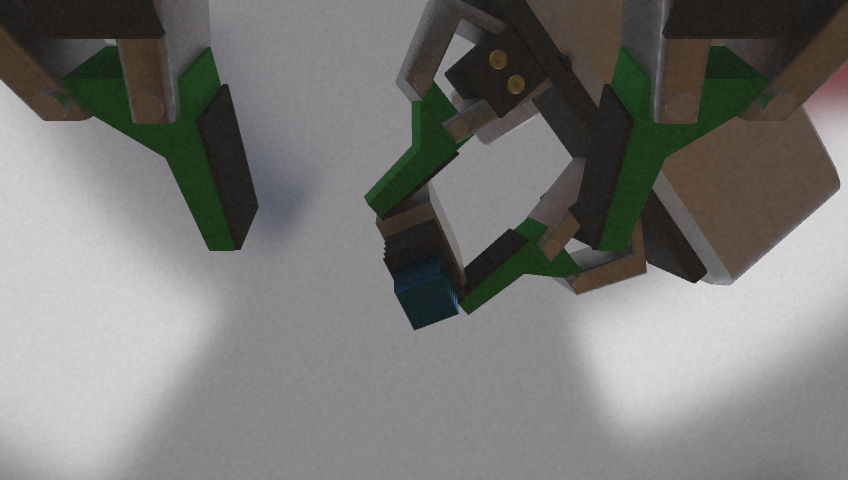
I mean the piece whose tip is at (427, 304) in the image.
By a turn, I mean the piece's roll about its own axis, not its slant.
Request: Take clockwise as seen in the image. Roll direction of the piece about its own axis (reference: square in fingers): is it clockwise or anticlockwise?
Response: Clockwise

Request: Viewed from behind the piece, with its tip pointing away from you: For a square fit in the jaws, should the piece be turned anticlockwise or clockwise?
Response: Clockwise

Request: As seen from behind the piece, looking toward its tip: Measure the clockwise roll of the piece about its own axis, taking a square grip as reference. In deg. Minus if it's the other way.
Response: -16

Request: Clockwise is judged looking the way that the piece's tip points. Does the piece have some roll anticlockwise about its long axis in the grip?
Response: Yes
